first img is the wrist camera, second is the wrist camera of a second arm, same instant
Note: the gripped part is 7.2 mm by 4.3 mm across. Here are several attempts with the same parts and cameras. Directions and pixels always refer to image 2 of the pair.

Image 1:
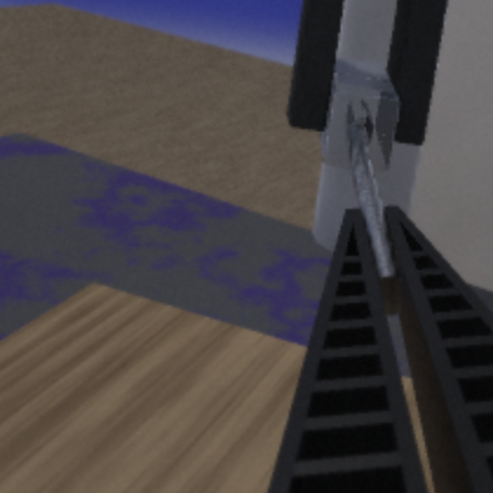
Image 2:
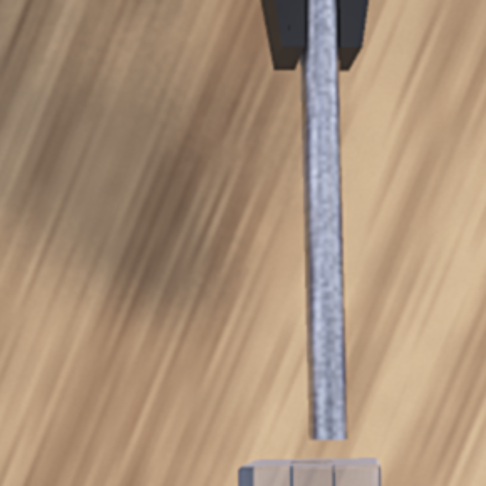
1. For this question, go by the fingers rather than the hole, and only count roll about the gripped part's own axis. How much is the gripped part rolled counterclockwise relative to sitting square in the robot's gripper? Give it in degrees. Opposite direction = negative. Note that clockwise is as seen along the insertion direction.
0.0

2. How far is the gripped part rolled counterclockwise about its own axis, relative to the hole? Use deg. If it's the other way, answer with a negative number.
12.1

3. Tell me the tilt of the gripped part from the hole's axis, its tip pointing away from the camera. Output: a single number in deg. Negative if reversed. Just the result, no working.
0.0

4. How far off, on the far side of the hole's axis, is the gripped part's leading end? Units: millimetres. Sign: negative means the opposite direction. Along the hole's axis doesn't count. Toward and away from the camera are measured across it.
0.4

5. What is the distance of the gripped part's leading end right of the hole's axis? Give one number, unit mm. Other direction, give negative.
2.0

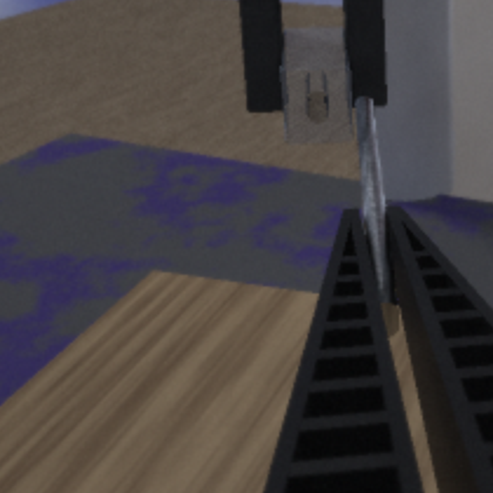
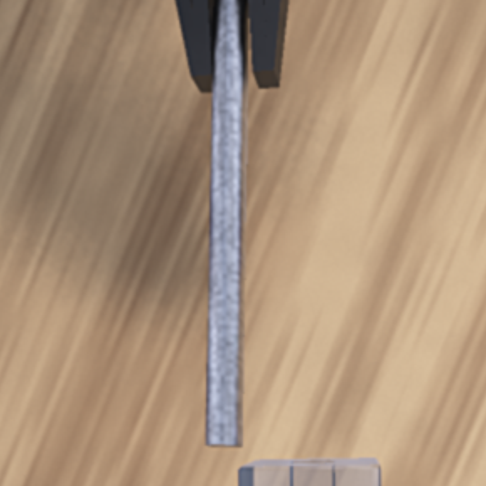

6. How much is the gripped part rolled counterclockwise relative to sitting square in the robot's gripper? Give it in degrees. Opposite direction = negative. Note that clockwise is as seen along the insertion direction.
0.2

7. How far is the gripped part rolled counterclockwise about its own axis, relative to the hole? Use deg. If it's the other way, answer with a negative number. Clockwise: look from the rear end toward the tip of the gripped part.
0.2

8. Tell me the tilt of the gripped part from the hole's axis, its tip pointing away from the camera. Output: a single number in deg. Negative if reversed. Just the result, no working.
-4.8

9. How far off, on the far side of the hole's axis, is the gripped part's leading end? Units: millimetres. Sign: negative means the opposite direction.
1.5

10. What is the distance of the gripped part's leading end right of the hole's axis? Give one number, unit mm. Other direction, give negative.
-10.8

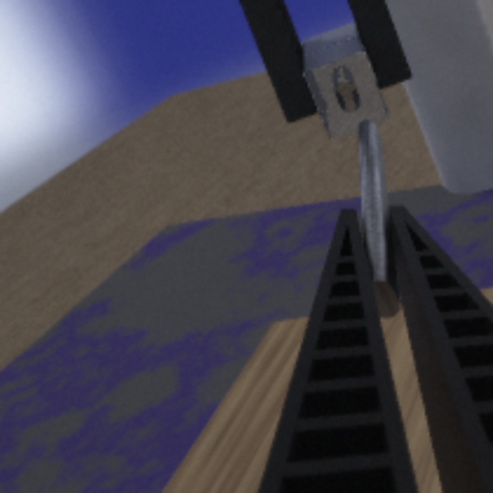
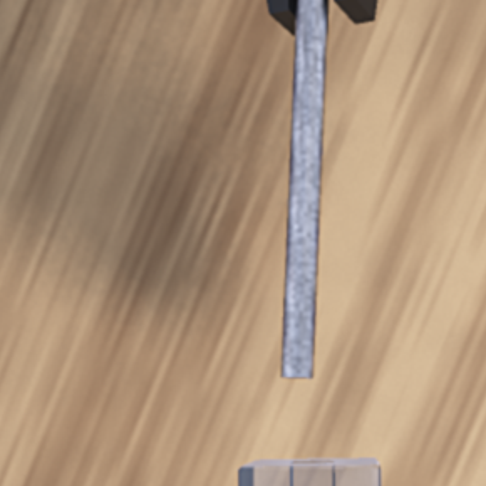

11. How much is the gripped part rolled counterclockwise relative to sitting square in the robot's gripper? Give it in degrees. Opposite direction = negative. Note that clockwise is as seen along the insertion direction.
21.9

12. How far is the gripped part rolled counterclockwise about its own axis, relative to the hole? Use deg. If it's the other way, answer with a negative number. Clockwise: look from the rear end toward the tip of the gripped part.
4.0

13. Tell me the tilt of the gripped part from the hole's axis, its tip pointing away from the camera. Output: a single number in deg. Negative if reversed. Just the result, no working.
0.3

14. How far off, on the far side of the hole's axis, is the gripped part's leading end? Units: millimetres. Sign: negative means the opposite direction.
7.3

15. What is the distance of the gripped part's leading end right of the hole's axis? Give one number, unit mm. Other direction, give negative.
-1.7

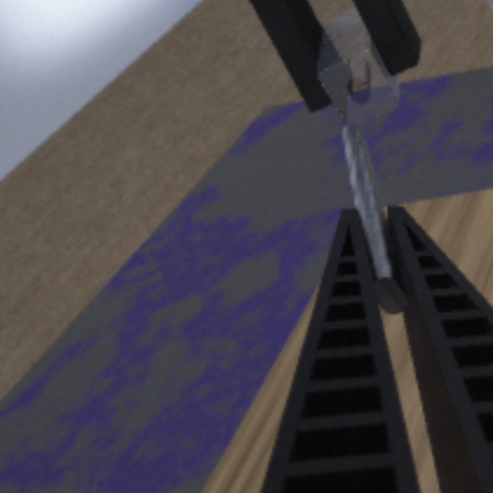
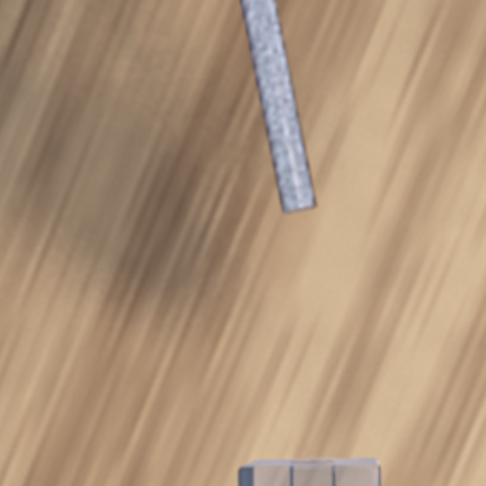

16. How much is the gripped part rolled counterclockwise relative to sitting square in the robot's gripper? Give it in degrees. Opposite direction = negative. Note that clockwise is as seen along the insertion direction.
29.1

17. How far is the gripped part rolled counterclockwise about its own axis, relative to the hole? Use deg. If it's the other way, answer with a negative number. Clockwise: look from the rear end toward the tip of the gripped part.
3.5

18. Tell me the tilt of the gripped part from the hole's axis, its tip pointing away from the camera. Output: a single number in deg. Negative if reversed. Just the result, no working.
7.1

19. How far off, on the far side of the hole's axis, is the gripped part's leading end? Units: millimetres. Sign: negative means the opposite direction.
-2.9

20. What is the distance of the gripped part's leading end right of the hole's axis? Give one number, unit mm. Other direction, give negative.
-0.8
